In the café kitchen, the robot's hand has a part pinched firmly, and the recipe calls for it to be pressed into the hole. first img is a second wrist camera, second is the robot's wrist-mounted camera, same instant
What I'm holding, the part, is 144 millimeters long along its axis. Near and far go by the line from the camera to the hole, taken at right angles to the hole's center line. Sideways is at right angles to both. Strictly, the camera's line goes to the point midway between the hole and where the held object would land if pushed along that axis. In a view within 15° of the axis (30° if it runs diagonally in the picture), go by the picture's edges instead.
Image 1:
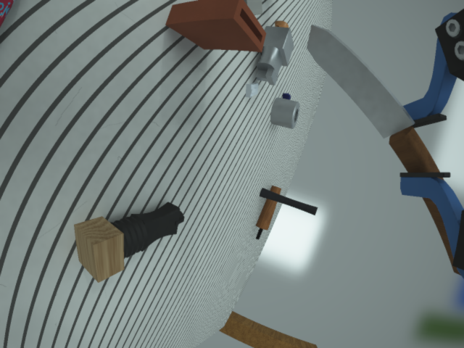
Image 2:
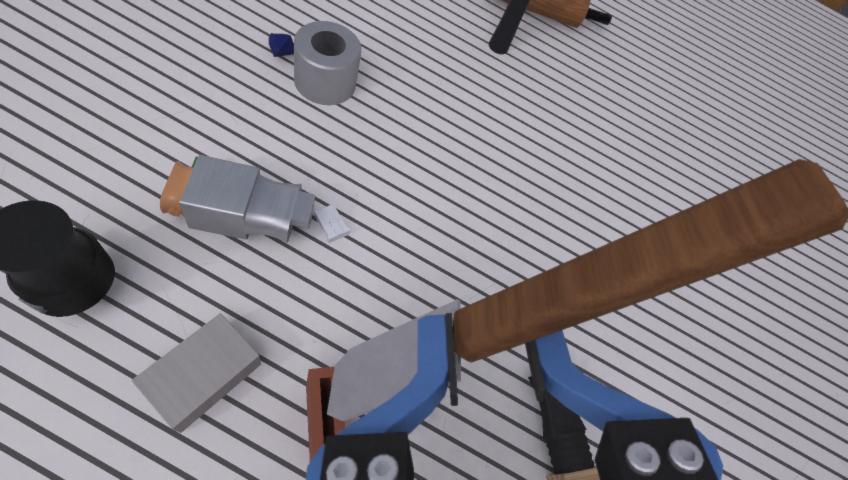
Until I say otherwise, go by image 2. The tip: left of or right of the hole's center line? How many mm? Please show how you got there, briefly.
Tip at (331, 389), hole at (327, 414)
Gap along the axis ≈ 26.1 mm
Pushed straight in, it lands at (326, 401)
Its miss has a component of 2.0 px left
Scale that way ≈ 2.66 px/mm
Offset = 2.0 / 2.66 = 0.8 mm
So: left, 0.8 mm
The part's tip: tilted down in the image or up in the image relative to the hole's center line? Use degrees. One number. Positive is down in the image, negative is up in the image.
7
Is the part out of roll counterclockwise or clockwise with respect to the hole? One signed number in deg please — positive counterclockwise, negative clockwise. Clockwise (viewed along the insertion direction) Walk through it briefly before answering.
Across its tip, its midline runs from (327, 414) to (335, 365)
Matched to the hole, that would run from (334, 415) to (329, 363)
So it's rolled about 18° clockwise
So: -18
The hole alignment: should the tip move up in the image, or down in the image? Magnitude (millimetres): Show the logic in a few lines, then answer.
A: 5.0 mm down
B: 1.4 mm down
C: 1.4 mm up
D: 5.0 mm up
Tip at (331, 389), hole at (327, 414)
Gap along the axis ≈ 26.1 mm
Pushed straight in, it lands at (326, 401)
Its miss has a component of 13.7 px up in the image
Scale that way ≈ 2.76 px/mm
Offset = 13.7 / 2.76 = 5.0 mm
So: A
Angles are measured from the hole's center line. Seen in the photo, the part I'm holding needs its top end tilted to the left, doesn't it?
Yes
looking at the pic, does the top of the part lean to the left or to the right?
right
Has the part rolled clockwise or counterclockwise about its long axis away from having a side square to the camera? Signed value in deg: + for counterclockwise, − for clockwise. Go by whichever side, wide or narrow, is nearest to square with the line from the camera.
-35
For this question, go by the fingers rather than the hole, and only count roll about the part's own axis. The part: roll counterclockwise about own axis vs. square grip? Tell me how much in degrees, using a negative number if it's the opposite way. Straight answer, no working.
-6
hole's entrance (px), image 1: (252, 26)
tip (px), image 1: (309, 36)
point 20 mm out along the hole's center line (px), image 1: (294, 29)
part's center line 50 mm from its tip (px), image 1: (389, 119)
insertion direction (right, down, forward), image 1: [-0.87, -0.30, 0.38]
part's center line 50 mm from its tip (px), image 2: (442, 344)
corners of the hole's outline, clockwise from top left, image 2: (319, 378), (330, 377), (336, 453), (324, 455)
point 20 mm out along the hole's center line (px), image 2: (331, 407)
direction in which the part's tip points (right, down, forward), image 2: [-0.73, 0.42, 0.54]
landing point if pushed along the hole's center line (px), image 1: (256, 31)
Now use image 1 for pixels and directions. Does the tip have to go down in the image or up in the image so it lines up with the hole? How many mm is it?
up, 2.4 mm
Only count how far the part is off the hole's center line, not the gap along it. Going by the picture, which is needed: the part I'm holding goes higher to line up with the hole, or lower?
higher
